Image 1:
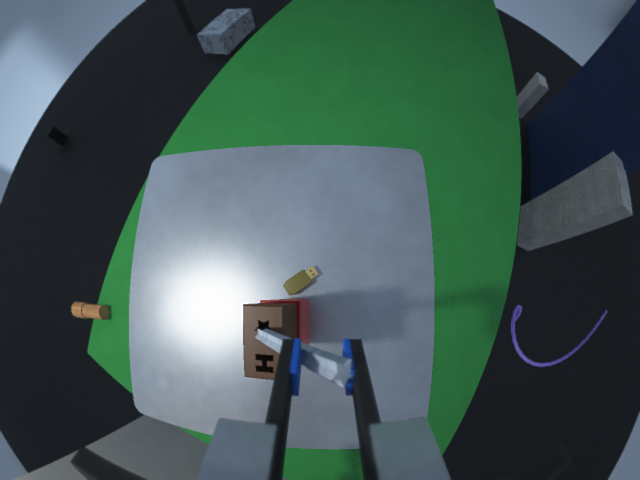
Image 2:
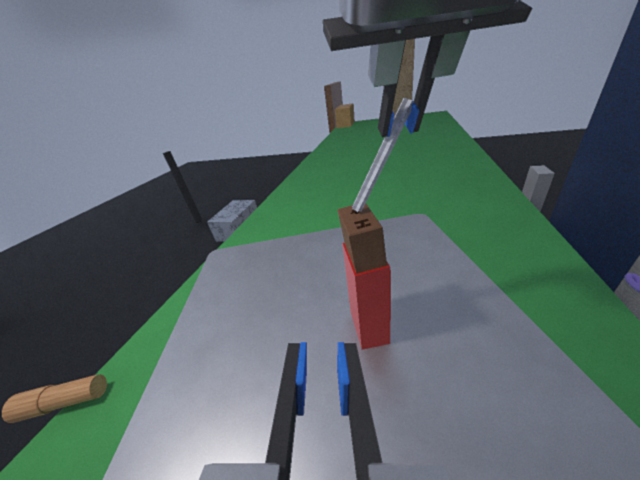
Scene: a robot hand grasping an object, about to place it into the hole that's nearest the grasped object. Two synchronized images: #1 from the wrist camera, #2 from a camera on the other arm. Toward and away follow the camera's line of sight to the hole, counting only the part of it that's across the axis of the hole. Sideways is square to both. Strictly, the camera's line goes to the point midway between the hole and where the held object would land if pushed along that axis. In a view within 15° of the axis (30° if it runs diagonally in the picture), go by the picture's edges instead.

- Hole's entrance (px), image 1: (263, 327)
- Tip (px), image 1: (261, 334)
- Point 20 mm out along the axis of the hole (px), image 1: (251, 332)
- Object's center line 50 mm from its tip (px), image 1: (294, 351)
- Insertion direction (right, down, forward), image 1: [0.10, 0.21, 0.97]
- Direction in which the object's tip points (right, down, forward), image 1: [-0.47, 0.20, 0.86]
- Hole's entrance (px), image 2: (355, 211)
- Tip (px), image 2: (356, 209)
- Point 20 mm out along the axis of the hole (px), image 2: (352, 190)
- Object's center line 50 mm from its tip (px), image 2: (384, 151)
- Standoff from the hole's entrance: 4 mm
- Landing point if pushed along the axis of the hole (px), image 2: (356, 213)
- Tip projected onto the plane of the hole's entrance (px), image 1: (263, 333)

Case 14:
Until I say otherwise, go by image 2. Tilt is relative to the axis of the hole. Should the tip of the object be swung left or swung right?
It should be swung right.

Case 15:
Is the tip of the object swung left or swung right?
It's swung left.

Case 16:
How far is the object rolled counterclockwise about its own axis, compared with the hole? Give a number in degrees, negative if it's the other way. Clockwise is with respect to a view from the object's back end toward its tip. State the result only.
0

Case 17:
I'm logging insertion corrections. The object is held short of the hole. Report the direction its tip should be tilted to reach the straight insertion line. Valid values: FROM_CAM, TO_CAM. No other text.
FROM_CAM

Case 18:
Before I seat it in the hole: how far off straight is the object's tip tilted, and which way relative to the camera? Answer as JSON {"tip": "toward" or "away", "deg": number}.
{"tip": "toward", "deg": 7}

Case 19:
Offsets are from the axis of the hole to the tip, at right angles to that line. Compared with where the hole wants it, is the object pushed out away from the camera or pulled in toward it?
Pulled in

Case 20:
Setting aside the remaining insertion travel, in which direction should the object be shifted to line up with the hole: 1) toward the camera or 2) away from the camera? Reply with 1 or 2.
2

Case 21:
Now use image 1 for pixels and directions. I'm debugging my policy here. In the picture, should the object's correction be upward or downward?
Upward

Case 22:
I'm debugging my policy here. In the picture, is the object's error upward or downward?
Downward
